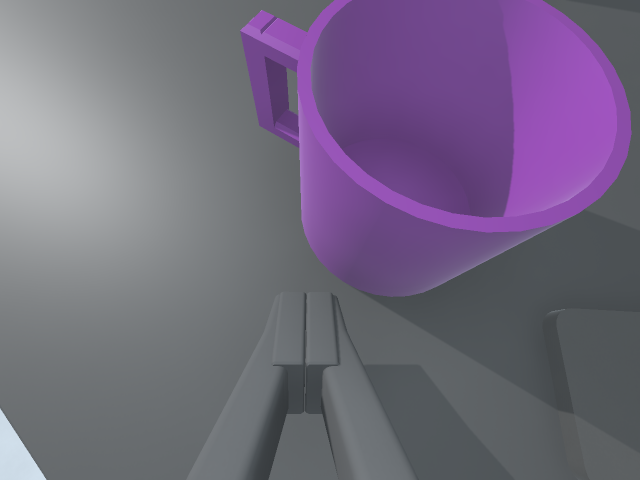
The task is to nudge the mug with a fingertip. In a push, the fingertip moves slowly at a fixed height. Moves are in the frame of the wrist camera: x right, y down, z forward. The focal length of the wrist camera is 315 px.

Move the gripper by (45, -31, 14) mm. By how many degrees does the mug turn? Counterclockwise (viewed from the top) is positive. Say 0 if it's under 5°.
33

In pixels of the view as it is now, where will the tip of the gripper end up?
(417, 232)

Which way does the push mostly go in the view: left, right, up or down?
right

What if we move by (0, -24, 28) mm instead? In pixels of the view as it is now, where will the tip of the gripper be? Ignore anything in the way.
(308, 250)

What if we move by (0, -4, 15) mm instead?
(307, 298)
